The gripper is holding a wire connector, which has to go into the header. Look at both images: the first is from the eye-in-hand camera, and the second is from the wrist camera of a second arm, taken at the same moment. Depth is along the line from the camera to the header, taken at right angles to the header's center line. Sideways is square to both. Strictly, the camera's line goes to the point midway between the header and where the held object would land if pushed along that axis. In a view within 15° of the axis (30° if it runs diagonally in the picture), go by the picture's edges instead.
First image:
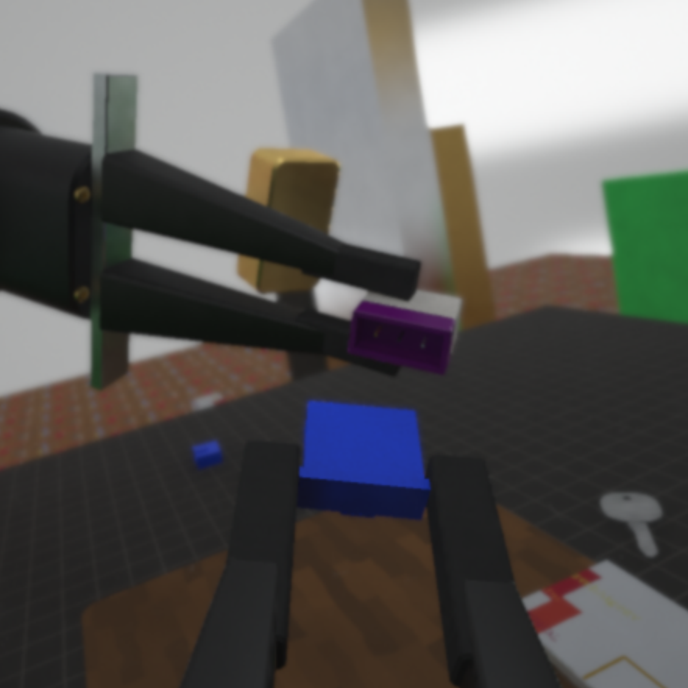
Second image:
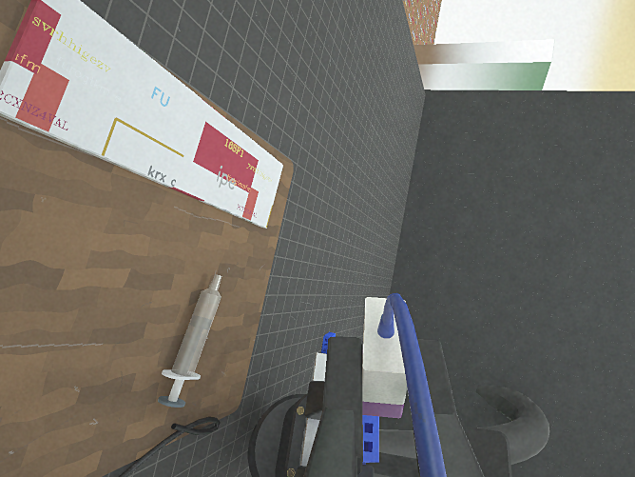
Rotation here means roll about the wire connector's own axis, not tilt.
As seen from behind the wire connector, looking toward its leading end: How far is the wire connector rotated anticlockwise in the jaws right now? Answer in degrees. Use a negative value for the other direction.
-1.7
